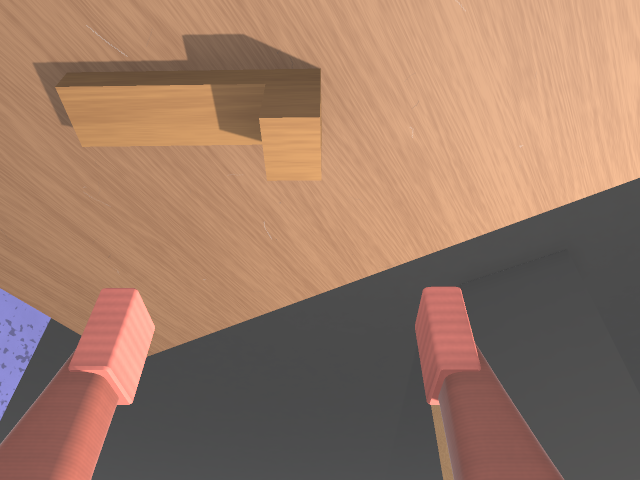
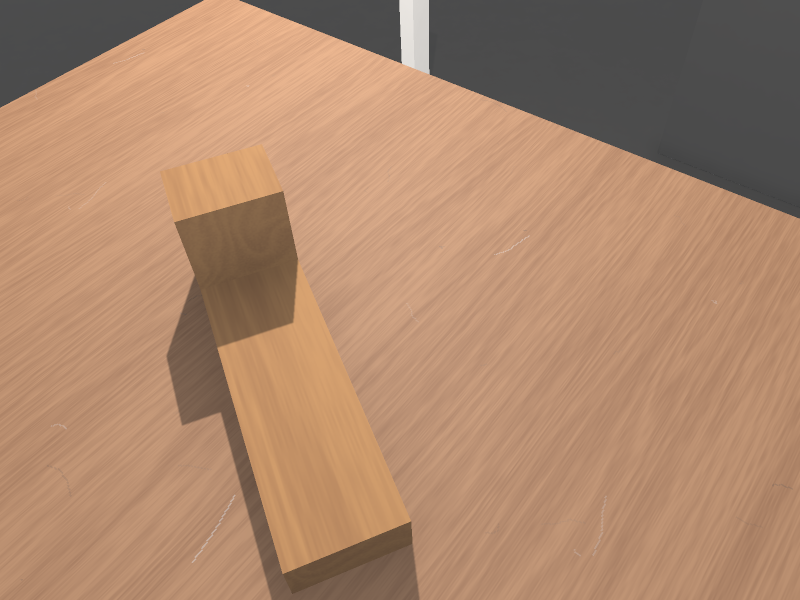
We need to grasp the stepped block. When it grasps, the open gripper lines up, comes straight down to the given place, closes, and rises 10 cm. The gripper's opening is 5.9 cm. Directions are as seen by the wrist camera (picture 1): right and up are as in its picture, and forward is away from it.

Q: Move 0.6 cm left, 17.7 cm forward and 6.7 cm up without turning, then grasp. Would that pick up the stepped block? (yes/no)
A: yes

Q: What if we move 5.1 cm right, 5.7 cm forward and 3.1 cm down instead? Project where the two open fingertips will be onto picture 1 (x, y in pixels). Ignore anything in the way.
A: (359, 375) and (534, 375)
